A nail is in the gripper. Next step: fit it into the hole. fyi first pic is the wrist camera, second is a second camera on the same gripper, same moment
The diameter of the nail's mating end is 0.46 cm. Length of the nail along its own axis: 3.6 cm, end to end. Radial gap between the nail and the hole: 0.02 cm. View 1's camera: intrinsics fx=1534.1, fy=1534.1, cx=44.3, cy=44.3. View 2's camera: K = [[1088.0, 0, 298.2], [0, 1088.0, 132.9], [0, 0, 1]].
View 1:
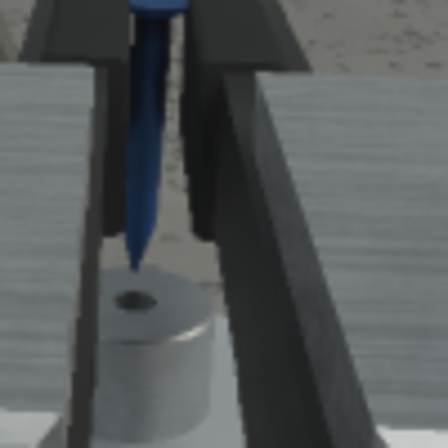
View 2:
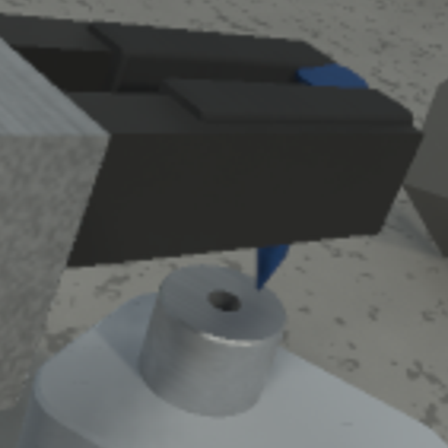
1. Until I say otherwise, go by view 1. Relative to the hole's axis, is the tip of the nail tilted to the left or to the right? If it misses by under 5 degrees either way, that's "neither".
neither

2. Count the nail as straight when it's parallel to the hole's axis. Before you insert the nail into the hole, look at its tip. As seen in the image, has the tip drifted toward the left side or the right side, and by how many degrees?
The left side, 2 degrees

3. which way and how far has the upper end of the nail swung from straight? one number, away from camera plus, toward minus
-2°

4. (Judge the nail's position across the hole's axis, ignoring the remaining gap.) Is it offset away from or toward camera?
Away

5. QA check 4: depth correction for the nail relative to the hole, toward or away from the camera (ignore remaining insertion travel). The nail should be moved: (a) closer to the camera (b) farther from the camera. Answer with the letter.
a

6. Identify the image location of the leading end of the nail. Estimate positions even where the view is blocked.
(134, 271)

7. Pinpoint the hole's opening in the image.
(135, 301)

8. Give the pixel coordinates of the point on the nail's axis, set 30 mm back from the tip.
(151, 40)

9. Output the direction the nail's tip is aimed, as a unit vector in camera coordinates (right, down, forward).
[-0.05, 0.94, 0.35]

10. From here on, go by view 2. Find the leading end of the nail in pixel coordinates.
(258, 288)

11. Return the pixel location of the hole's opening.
(224, 301)

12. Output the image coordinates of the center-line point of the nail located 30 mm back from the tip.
(319, 113)

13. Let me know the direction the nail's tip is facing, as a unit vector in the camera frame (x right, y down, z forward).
[-0.29, 0.85, 0.43]

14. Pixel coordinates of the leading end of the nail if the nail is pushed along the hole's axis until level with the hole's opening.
(257, 292)

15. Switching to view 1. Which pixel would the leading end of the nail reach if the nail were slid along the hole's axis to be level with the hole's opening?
(134, 276)
